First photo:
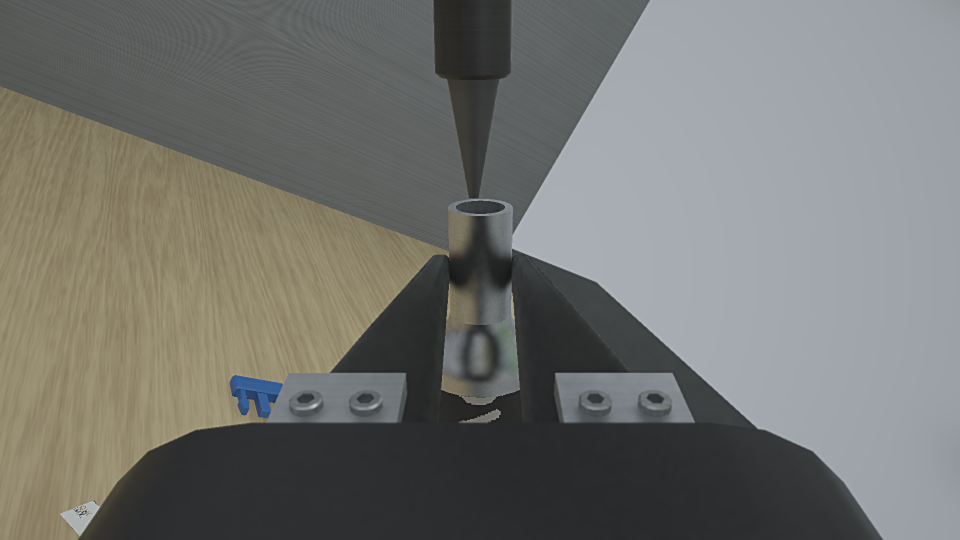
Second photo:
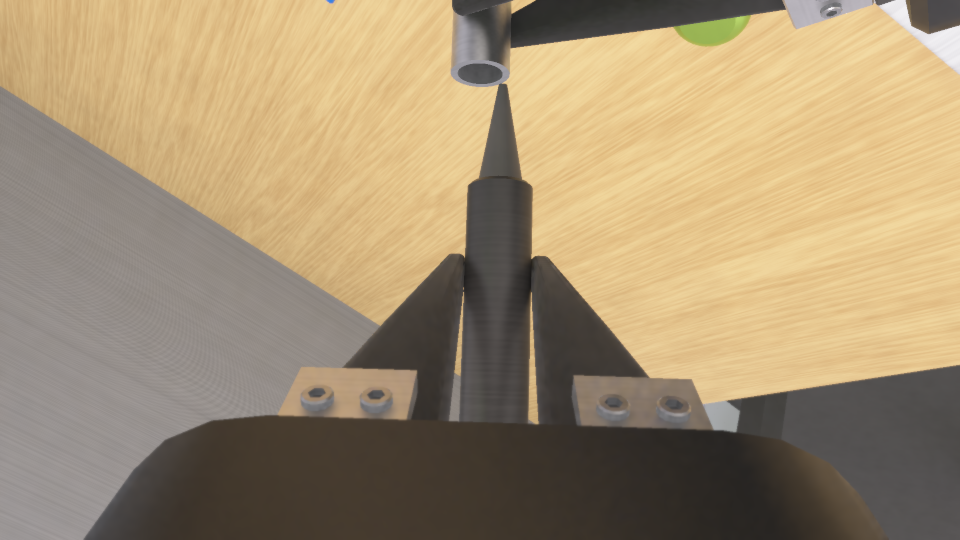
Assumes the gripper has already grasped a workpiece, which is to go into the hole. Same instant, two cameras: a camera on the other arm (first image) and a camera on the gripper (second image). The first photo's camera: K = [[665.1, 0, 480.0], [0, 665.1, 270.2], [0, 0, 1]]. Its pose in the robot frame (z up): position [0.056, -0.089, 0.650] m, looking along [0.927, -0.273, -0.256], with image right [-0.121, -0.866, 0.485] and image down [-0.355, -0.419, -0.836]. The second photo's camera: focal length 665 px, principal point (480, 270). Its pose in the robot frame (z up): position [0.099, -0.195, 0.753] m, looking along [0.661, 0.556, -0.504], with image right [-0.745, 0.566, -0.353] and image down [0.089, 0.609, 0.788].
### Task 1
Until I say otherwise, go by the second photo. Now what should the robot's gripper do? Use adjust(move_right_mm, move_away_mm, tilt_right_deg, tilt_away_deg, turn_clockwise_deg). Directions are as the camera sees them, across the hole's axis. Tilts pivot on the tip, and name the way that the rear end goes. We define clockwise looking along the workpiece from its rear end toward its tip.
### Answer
adjust(-6.2, 2.3, 0, 0, 0)
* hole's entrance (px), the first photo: (480, 207)
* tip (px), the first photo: (473, 197)
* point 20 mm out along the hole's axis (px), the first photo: (480, 124)
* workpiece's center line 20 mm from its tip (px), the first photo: (473, 110)
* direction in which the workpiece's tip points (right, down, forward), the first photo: [0.00, 0.93, 0.36]
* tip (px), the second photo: (502, 85)
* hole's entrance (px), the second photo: (480, 74)
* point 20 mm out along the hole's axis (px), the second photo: (477, 145)
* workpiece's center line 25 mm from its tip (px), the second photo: (500, 176)
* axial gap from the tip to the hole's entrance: 4.1 mm
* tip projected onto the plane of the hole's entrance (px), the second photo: (503, 70)
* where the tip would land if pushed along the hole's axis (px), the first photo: (473, 214)
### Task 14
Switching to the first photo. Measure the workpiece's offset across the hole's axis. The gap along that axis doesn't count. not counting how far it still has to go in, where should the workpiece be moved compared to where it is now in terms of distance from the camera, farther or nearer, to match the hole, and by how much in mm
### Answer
farther, 6.4 mm
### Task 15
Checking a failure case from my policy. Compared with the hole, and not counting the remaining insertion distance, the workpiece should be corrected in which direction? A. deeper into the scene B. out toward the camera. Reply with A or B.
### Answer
A
